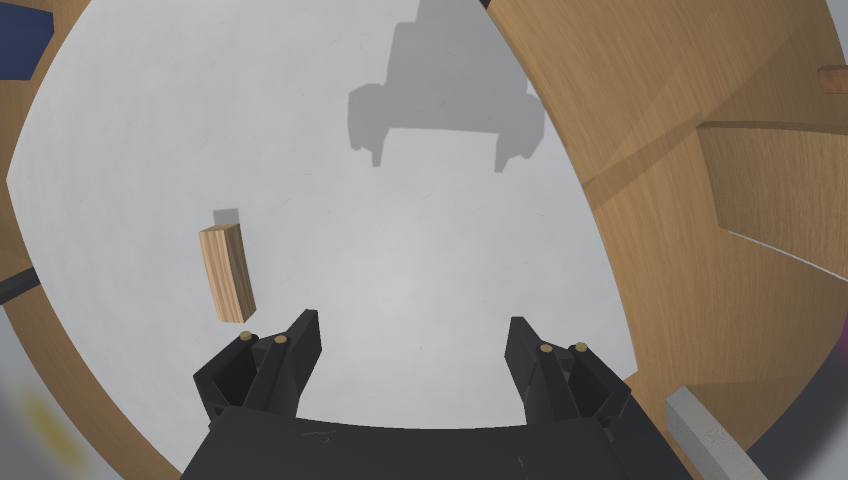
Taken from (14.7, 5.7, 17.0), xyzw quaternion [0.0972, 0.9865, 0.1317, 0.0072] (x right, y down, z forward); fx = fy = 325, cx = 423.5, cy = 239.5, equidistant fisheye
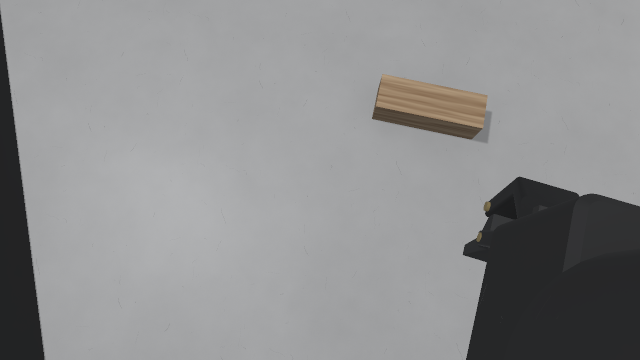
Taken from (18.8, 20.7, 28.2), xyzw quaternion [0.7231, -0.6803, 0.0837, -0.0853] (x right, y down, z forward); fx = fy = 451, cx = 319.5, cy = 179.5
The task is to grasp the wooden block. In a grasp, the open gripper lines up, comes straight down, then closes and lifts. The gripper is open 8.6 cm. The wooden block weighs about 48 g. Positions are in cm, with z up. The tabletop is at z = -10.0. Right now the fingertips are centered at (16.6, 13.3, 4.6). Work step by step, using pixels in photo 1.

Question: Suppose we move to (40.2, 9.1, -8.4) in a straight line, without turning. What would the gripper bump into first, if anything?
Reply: Path of the gripper's tip: (413, 337) to (180, 254)
Height above the table: 14.6 cm to 1.6 cm
After 24.6 cm, a finger hits the wooden block at (227, 249).
Answer: The wooden block
